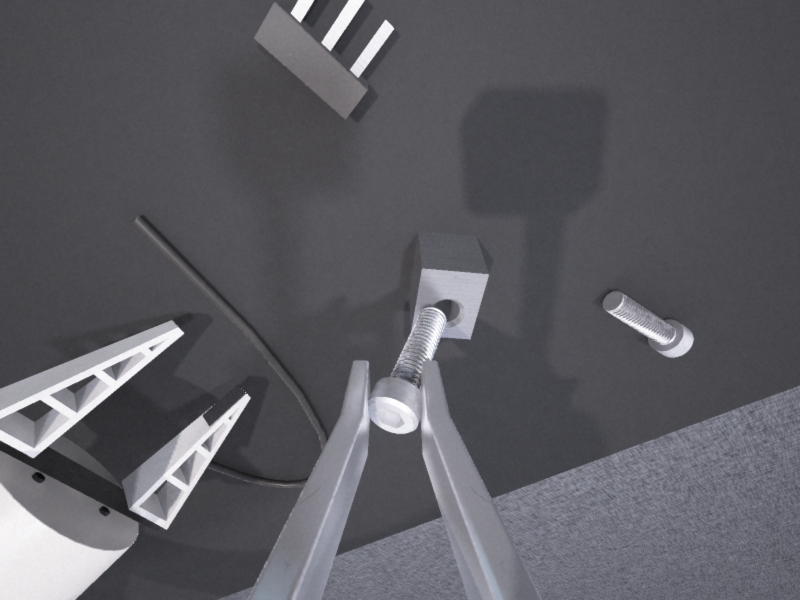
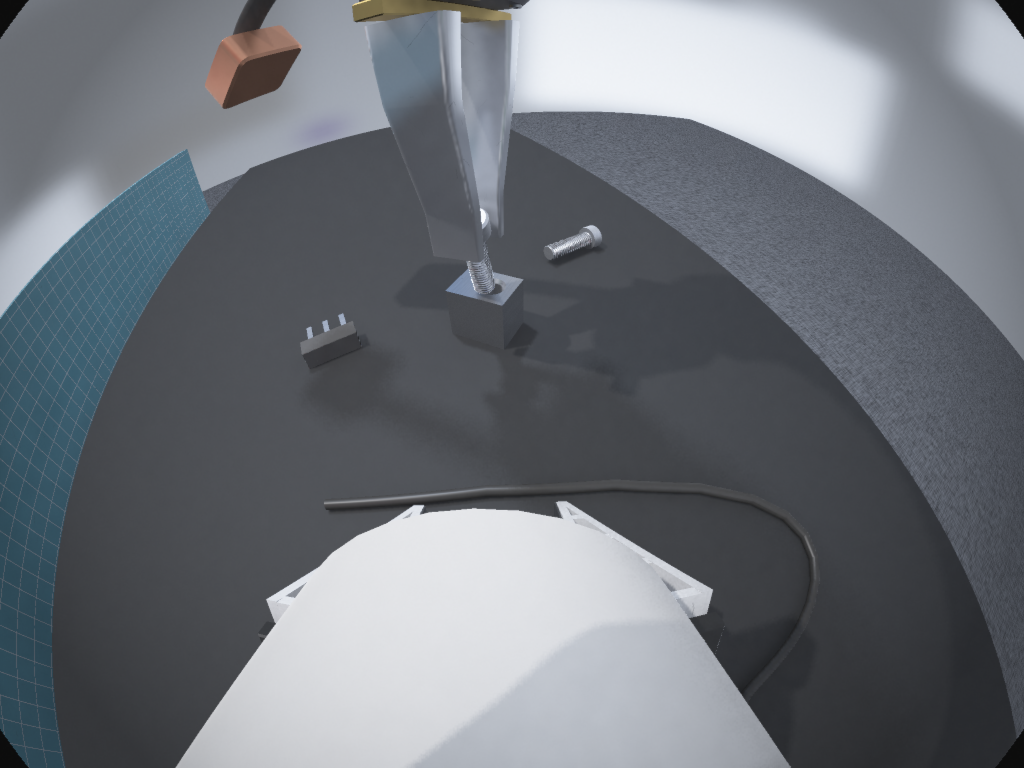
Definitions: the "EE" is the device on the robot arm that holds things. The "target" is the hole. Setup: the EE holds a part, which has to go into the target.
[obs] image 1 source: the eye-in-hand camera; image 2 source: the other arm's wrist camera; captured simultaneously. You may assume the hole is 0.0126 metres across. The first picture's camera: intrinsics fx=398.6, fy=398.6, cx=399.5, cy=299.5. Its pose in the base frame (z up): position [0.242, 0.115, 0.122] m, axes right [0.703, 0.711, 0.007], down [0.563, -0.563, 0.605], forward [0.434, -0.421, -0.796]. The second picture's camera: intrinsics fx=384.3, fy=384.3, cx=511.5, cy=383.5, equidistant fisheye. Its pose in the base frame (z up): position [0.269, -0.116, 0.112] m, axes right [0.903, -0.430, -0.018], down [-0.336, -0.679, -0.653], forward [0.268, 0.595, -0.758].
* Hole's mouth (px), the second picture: [491, 286]
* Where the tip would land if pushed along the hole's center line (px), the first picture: [432, 311]
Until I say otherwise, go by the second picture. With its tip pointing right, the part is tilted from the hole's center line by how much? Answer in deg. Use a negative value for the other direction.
6
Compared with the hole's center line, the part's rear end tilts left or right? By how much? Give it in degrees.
6° left
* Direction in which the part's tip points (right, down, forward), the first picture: [0.33, -0.61, 0.72]
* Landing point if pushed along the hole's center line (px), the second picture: [485, 291]
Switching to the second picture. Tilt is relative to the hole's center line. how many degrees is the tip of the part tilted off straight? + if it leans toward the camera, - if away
-19°
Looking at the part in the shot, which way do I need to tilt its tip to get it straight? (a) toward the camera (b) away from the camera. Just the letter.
a
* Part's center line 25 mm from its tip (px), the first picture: [415, 359]
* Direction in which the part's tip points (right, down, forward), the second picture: [0.09, 0.36, 0.93]
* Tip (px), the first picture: [433, 317]
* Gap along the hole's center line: 4.1 mm
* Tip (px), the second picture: [484, 285]
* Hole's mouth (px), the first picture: [446, 313]
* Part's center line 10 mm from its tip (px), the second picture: [481, 274]
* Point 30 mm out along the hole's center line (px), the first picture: [453, 364]
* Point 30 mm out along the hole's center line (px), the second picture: [488, 239]
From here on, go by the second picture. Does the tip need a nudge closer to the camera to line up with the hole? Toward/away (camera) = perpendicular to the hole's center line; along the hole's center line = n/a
No
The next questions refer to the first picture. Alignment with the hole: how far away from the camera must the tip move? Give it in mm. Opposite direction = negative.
2.4
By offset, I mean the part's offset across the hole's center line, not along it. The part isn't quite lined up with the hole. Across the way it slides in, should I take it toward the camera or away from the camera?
away
